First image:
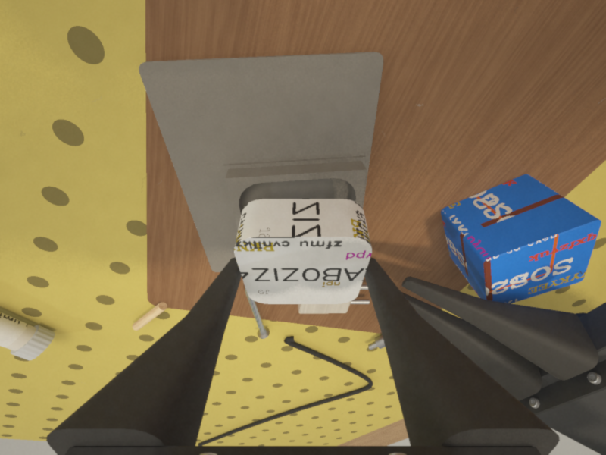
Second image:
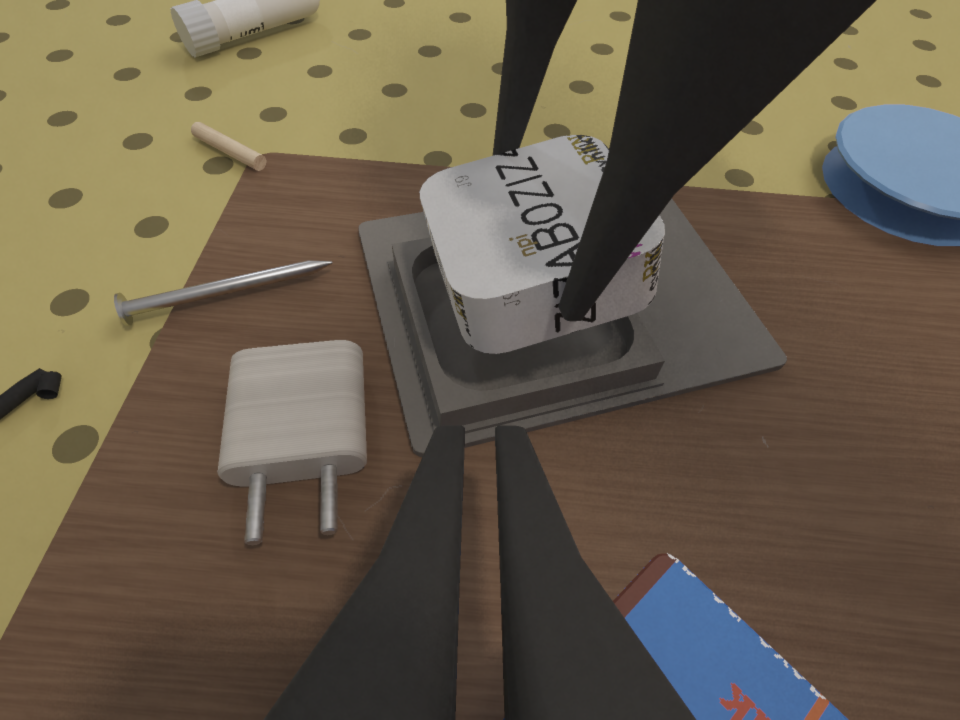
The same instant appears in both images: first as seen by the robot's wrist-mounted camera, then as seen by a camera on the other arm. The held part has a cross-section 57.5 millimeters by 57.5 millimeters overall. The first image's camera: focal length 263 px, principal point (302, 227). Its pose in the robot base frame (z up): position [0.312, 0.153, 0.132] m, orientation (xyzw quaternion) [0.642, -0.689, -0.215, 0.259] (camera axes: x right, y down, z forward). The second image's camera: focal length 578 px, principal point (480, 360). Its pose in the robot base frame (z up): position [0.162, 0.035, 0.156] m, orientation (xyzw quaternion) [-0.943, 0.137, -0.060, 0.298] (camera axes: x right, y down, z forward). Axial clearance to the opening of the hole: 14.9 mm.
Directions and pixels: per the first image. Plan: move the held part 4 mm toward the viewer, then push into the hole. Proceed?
Not yet. That move goes the wrong way. Swing the held part's rear end 5° to the right and 9° toward the viewer, pivoting on its leading end. Shift the held part 4 mm away from the viewer. Then push it straight in.
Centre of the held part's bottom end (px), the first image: (303, 240)
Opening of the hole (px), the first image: (299, 228)
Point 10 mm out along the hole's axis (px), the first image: (300, 240)
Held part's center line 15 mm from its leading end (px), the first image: (303, 263)
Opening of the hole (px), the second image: (519, 298)
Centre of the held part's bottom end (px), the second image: (538, 265)
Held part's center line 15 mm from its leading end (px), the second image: (534, 227)
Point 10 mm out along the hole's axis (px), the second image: (522, 277)
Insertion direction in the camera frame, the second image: [-0.03, 0.58, 0.82]
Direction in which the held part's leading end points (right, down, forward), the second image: [0.14, 0.60, 0.79]
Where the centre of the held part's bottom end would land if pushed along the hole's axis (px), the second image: (532, 298)
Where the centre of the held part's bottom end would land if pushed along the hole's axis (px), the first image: (300, 222)

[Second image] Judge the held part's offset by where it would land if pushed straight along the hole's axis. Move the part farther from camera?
No
